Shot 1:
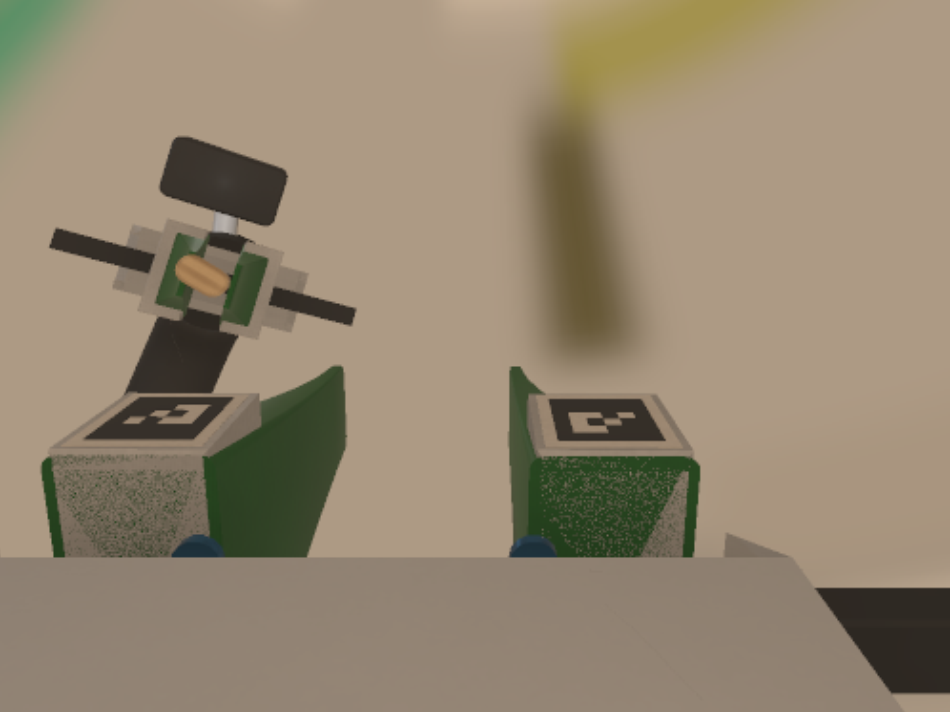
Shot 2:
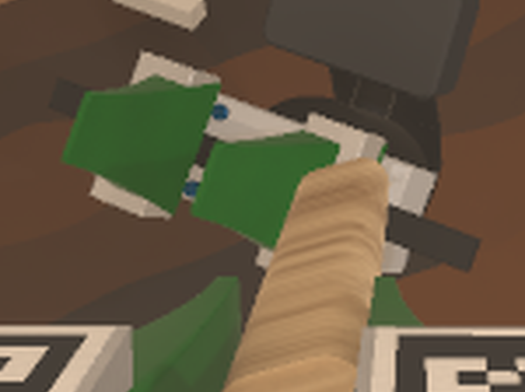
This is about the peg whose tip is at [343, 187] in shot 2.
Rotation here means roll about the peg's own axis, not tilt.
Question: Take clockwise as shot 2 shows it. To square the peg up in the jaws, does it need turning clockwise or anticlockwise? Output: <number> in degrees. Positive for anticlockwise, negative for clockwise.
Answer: -17
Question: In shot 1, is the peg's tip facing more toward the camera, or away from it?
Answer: toward
